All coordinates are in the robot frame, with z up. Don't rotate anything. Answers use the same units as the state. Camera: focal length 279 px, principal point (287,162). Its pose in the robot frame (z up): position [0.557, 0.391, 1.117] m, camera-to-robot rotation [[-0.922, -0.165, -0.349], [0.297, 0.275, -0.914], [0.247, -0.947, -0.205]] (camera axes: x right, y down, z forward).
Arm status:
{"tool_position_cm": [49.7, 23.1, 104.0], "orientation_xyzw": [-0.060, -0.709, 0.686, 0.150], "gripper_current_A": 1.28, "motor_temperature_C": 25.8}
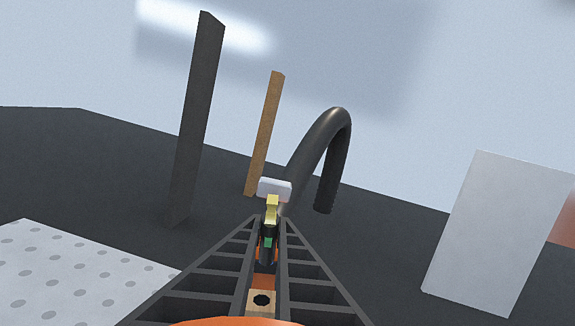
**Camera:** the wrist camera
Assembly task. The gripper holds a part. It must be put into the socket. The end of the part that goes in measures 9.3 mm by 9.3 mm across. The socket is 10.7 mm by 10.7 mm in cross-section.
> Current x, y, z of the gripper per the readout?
[49.7, 23.1, 104.0]
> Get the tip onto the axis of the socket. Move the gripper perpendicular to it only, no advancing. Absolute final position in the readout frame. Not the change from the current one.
[49.7, 23.2, 104.0]
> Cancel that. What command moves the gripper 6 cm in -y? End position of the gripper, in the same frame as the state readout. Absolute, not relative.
[49.7, 17.1, 104.0]
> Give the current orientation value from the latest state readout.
[-0.060, -0.709, 0.686, 0.150]
